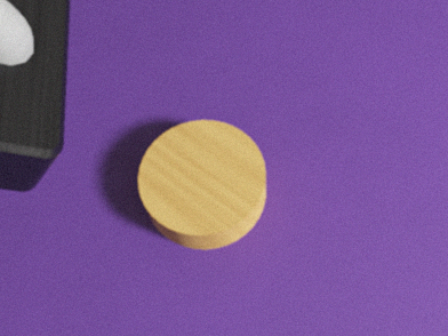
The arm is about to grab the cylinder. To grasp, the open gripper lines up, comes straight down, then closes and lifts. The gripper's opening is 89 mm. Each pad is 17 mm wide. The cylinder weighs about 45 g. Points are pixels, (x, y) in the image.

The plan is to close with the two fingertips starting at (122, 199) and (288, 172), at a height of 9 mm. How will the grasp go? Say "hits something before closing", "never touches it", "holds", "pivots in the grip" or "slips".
holds
